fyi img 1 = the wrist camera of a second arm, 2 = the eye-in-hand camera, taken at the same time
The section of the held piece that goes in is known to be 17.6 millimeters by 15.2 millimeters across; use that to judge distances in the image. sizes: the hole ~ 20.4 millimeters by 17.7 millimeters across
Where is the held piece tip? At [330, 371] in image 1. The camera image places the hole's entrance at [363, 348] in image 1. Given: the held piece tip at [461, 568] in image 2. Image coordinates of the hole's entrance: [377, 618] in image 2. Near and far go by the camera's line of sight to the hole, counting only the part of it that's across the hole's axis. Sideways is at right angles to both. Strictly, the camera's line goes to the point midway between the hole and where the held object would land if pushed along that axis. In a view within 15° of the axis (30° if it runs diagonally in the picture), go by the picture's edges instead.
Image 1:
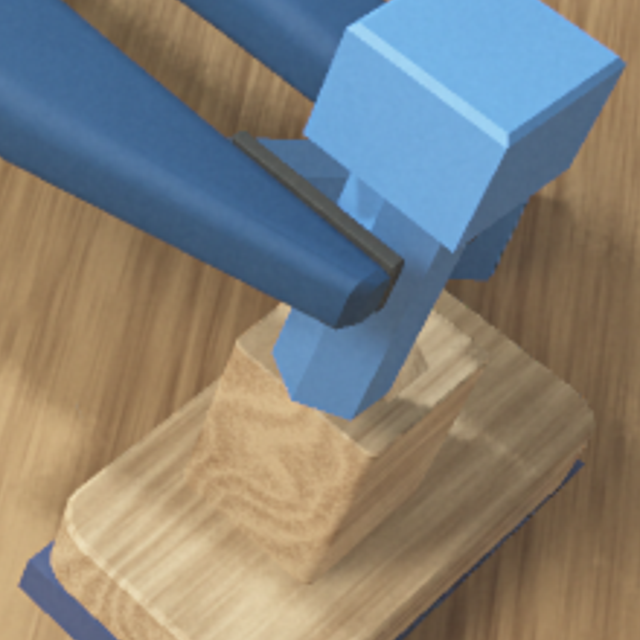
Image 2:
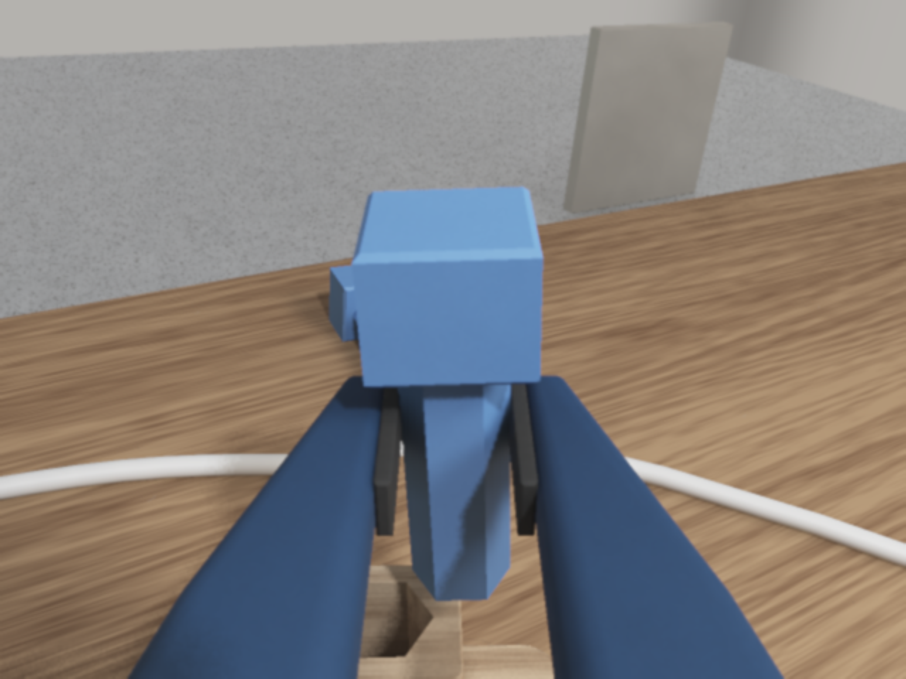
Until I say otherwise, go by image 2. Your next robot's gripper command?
Move the held piece 15 mm left and 2 mm toward the camera. Then push it straight in.

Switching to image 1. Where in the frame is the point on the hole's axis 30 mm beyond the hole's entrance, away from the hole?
[423, 222]

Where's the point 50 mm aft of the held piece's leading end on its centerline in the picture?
[443, 135]

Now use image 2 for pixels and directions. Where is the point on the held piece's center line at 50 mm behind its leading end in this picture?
[451, 323]

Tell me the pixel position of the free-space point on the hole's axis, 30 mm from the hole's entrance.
[369, 489]

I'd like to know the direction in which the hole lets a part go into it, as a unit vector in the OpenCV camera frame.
[0.00, 0.86, 0.50]

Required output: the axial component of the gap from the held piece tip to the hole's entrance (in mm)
10 mm

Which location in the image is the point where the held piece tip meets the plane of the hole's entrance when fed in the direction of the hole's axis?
[460, 606]

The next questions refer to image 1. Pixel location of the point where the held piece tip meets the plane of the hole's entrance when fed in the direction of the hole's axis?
[312, 409]
